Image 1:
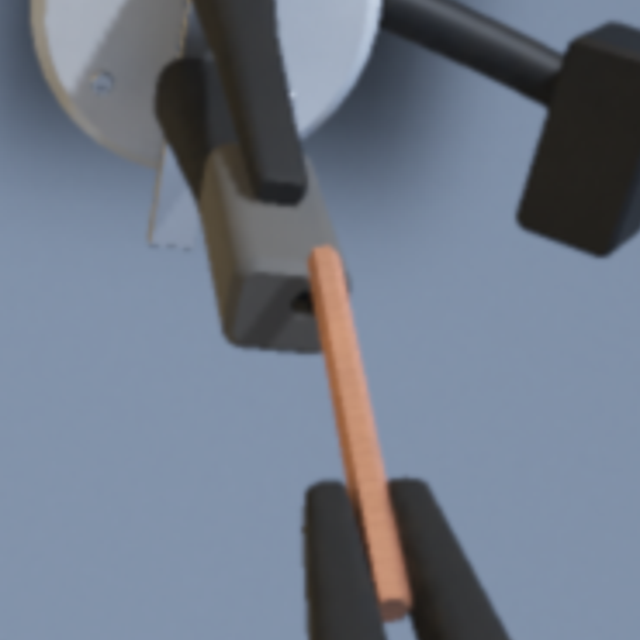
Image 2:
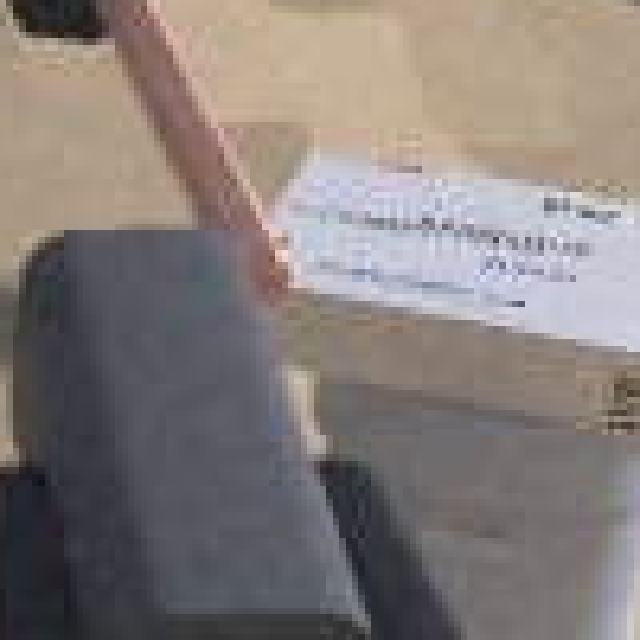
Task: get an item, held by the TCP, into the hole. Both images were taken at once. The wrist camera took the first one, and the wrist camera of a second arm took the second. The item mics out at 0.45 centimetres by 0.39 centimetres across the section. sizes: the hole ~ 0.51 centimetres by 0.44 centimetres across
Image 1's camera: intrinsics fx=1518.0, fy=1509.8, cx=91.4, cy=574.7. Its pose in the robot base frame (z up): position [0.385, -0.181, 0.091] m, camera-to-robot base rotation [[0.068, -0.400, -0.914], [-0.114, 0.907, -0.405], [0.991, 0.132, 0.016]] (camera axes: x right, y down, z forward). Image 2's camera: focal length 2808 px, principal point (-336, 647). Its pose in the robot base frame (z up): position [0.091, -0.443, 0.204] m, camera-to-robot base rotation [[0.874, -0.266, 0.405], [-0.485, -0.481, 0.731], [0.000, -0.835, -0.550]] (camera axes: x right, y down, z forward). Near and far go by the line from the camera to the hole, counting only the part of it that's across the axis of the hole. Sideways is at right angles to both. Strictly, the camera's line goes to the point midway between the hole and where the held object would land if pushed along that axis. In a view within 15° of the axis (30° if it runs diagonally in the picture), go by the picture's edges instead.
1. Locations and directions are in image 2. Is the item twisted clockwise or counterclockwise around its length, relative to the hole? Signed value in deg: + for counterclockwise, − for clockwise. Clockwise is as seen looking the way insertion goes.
17
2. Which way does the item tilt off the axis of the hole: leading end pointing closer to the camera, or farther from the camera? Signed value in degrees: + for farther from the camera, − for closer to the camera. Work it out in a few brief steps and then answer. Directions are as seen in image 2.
Leading end at (263, 283)
30 mm back along its center line: (166, 88)
If it were straight, that would be at (191, 75)
The difference has a component of 4.0 px farther from the camera
At about 11.55 px/mm, that's 4.0 / 11.55 = 0.3 mm
Its rear end leans asin(0.3 / 30) = 1° that way, so its leading end points closer to the camera
=> -1
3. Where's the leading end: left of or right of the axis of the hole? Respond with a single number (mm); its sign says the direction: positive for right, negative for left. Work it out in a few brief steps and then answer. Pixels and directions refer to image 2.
Leading end at (263, 283), hole at (147, 298)
Gap along the axis ≈ 1.0 mm
Pushed straight in, it lands at (266, 290)
Its miss has a component of 115.9 px right
Scale that way ≈ 15.2 px/mm
Offset = 115.9 / 15.2 = 7.6 mm
=> 7.6
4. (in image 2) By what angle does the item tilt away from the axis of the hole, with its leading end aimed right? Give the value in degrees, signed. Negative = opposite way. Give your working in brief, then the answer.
Leading end at (263, 283)
30 mm back along its center line: (166, 88)
If it were straight, that would be at (191, 75)
The difference has a component of 27.8 px left
At about 13.52 px/mm, that's 27.8 / 13.52 = 2.1 mm
Its rear end leans asin(2.1 / 30) = 4° that way, so its leading end points right
=> 4
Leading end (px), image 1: (322, 258)
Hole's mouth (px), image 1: (306, 304)
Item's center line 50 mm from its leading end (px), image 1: (364, 475)
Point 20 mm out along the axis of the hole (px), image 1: (327, 376)
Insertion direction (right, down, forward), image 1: [-0.03, -0.62, 0.78]
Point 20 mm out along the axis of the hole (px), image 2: (106, 153)
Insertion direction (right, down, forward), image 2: [0.02, 0.63, -0.78]
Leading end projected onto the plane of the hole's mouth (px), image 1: (321, 255)
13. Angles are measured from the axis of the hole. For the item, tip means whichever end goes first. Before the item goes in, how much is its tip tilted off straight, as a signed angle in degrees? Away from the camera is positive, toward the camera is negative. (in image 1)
-2°
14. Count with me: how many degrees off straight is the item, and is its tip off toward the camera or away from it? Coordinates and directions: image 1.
2 degrees, toward the camera.
